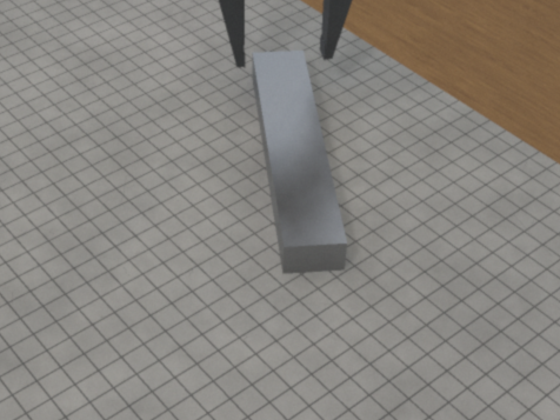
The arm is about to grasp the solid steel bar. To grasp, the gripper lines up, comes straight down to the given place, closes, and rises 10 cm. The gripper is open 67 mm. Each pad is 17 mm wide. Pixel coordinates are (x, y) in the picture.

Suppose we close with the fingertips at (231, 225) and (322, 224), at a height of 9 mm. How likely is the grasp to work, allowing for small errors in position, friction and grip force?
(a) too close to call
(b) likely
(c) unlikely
c
